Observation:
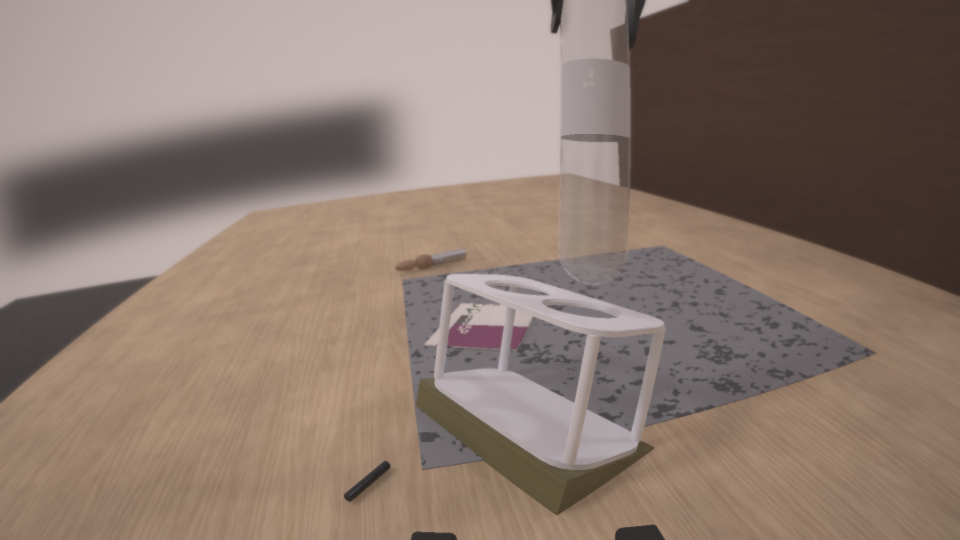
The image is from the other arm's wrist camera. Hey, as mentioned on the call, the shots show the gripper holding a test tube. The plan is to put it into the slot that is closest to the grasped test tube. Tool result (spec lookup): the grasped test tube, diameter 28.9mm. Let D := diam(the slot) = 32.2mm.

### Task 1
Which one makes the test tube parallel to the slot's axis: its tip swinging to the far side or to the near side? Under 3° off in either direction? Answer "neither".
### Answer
neither
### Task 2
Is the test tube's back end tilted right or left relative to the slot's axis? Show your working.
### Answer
Tip at [591, 283]
50 mm back along its center line: [595, 162]
If it were straight, that would be at [608, 163]
The difference has a component of 13.5 px left
At about 2.43 px/mm, that's 13.5 / 2.43 = 5.6 mm
Its back end leans asin(5.6 / 50) = 6° that way, so its tip points right
Answer: Left
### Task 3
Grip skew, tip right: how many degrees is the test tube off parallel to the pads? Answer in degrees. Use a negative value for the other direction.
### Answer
8
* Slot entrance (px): [582, 307]
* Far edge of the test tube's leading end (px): [591, 282]
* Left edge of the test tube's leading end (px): [584, 283]
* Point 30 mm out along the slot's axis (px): [593, 237]
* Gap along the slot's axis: 10.9 mm
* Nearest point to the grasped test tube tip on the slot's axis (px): [586, 282]
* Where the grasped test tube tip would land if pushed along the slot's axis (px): [587, 308]
